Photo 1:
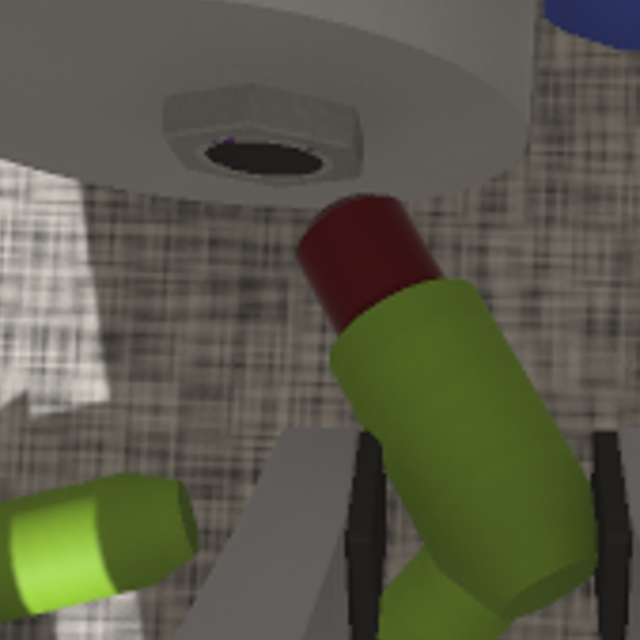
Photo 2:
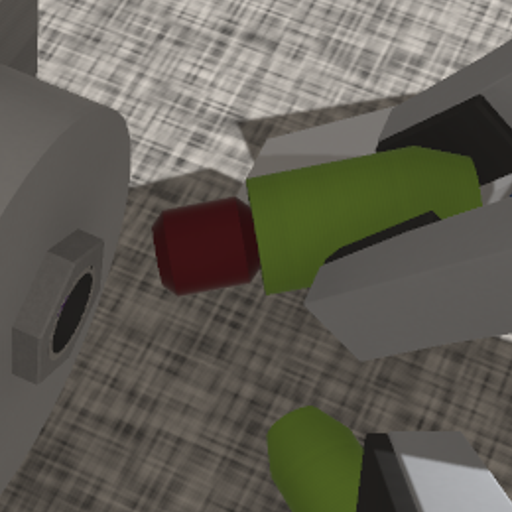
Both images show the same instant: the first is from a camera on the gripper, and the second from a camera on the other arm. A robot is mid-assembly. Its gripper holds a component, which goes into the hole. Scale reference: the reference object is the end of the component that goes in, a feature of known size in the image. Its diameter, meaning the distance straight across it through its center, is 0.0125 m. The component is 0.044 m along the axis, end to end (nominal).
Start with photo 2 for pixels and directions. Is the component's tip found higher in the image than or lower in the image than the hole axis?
Higher

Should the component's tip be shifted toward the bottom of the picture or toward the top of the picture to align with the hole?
Down

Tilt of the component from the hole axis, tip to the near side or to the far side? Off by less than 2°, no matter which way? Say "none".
Near side

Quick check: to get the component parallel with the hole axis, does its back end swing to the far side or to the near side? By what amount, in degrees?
Near side, 8°
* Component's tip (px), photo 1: [343, 221]
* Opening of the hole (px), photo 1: [264, 159]
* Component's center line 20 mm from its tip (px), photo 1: [431, 378]
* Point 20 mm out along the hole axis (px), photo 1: [250, 341]
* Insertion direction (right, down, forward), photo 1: [0.06, -0.99, 0.12]
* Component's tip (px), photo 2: [157, 256]
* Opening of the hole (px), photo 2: [72, 313]
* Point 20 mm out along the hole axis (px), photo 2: [198, 368]
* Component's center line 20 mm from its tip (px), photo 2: [298, 229]
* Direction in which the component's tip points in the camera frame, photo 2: [-0.98, 0.17, 0.14]
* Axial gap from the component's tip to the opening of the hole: 8.2 mm
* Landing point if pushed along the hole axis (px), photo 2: [105, 234]
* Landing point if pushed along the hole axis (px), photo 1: [348, 143]

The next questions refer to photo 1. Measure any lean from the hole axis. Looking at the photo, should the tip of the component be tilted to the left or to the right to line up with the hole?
To the right.
